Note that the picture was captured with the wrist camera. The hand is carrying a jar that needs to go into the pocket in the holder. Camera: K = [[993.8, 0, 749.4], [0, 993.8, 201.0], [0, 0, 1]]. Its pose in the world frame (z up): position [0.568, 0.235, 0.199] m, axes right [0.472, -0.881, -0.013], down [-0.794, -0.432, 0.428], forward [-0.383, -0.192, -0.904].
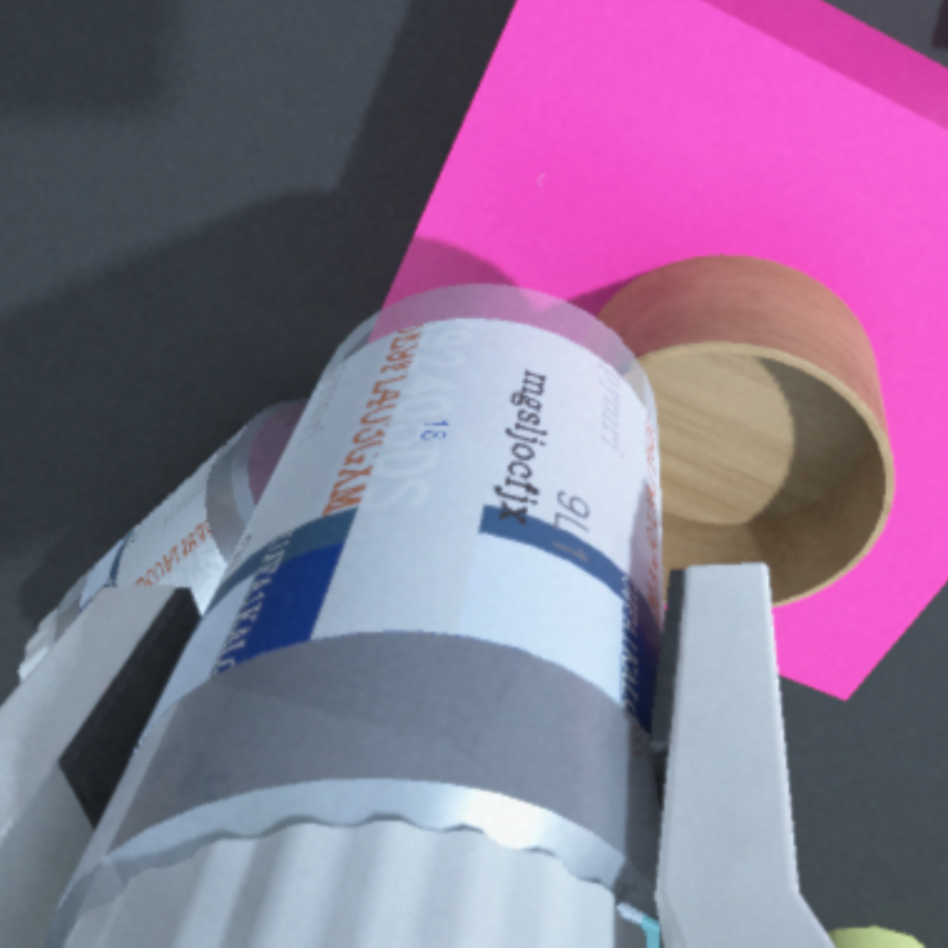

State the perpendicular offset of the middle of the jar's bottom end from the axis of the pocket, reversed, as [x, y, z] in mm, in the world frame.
[1.2, -33.4, 0.0]
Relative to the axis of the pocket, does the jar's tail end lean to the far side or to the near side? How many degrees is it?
2 deg to the near side
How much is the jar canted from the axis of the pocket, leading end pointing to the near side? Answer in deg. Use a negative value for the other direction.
-2
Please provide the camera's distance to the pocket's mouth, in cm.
14.7 cm
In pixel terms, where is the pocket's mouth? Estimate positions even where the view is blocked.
(721, 489)
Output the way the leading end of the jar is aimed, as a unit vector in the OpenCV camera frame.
[-0.10, -0.41, 0.90]
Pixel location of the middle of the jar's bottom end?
(492, 420)
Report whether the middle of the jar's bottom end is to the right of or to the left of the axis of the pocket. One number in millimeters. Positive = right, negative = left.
-32.6
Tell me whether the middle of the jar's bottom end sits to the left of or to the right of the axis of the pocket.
Left
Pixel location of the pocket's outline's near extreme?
(758, 356)
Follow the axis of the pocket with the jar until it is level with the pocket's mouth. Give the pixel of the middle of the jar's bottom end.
(499, 402)
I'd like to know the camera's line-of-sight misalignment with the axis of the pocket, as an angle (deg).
42
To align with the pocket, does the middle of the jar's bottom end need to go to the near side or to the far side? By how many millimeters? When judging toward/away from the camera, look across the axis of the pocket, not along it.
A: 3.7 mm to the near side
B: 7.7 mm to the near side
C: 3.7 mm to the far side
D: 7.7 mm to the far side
D
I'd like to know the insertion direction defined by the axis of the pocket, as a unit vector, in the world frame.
[0.00, 0.00, -1.00]
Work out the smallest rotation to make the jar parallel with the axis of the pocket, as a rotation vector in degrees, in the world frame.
[-6, -4, 0]
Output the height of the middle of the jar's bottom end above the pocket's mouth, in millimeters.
3.7
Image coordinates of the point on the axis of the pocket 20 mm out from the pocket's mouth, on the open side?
(715, 601)
